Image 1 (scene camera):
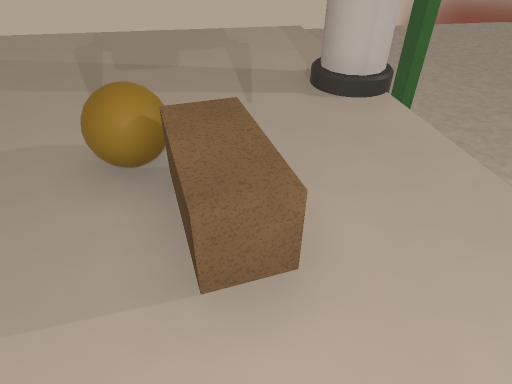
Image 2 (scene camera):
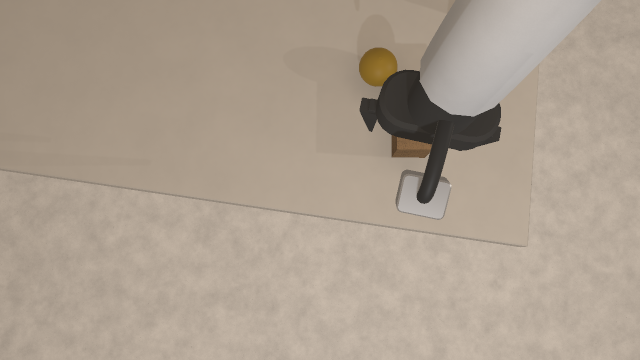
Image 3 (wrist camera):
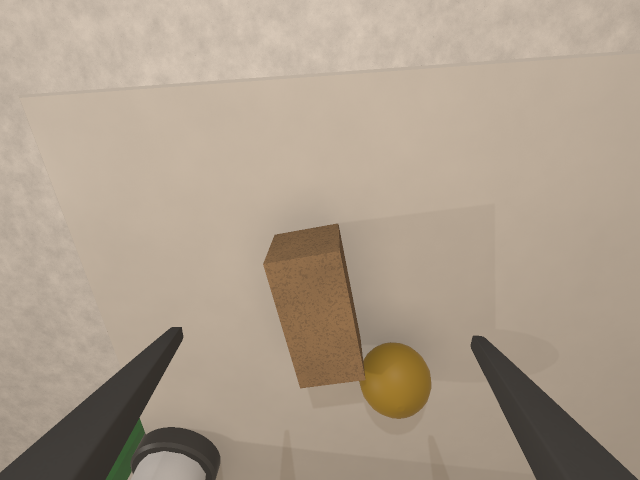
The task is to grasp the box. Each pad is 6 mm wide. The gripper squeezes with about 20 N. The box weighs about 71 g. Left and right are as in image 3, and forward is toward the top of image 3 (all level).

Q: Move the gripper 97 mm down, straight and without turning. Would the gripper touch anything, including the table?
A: No
